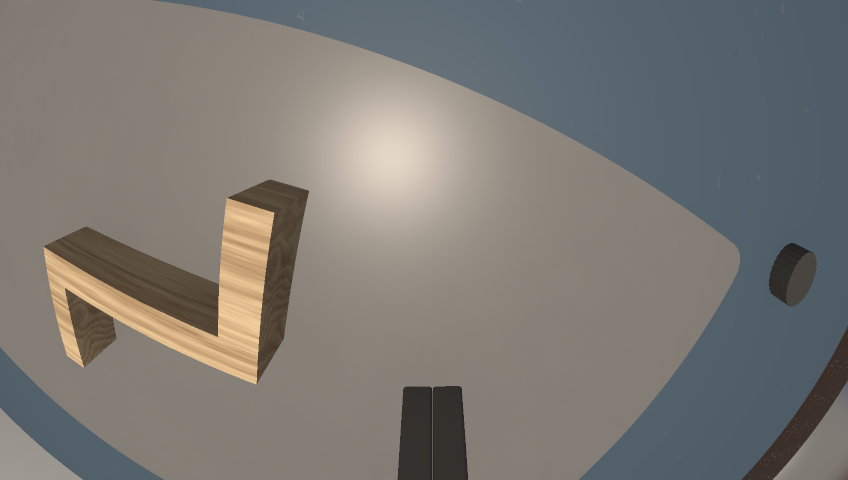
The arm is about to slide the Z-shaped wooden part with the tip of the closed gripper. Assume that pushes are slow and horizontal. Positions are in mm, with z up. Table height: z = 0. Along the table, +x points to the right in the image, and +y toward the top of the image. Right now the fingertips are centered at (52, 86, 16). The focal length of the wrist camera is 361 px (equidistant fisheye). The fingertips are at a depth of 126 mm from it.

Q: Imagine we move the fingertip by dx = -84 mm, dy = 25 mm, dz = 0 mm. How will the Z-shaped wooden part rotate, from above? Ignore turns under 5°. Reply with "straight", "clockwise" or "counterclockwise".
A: straight

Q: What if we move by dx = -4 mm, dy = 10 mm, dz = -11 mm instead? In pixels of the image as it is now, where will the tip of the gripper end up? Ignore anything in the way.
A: (423, 358)

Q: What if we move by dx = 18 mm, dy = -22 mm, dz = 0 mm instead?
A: (476, 431)

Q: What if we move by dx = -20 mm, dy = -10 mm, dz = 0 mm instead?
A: (381, 412)
